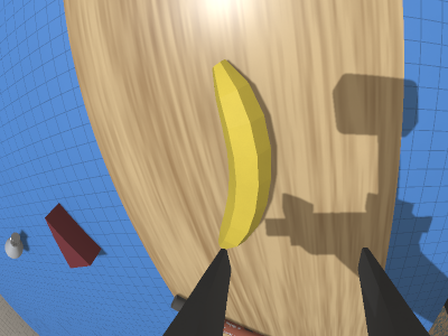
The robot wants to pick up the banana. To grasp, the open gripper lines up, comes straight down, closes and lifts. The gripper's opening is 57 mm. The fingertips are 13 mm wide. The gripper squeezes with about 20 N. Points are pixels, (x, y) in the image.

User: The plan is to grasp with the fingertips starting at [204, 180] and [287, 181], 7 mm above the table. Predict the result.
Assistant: It's held firmly, and lifts cleanly.
